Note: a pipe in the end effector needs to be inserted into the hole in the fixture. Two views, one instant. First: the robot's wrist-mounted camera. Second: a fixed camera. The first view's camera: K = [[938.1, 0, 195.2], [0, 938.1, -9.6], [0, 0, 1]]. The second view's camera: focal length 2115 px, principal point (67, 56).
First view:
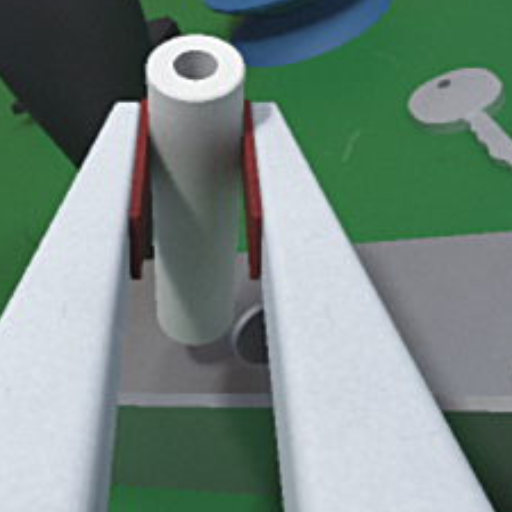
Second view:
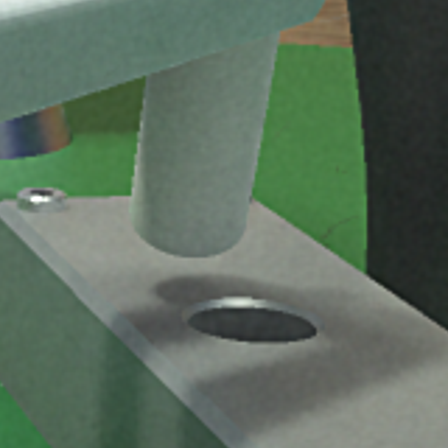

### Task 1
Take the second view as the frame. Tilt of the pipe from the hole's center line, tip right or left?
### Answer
left

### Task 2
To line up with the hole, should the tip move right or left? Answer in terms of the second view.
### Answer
right

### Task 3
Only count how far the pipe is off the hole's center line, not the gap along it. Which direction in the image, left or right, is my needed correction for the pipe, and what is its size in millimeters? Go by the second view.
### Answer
Right, 8.1 mm

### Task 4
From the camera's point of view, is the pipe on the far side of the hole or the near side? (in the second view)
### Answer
The far side

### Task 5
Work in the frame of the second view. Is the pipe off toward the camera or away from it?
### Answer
away

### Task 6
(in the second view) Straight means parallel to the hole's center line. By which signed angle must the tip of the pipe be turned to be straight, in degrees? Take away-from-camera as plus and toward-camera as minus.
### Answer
-28°

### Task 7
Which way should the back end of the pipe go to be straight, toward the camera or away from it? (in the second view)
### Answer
Away from the camera, by 28°.
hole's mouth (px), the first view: (272, 328)
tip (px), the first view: (195, 310)
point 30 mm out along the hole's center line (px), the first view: (204, 194)
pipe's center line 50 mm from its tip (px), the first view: (195, 101)
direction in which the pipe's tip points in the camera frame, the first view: [0.00, 0.80, 0.60]
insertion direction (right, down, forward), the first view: [0.40, 0.86, 0.32]
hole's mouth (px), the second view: (252, 320)
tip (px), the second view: (187, 216)
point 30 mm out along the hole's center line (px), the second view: (270, 58)
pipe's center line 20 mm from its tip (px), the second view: (208, 84)
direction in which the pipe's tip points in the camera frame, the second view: [-0.07, 0.77, 0.63]
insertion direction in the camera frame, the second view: [-0.05, 0.98, 0.19]
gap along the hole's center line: 9.6 mm
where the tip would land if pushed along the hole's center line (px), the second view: (183, 296)
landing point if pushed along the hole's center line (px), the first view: (217, 350)
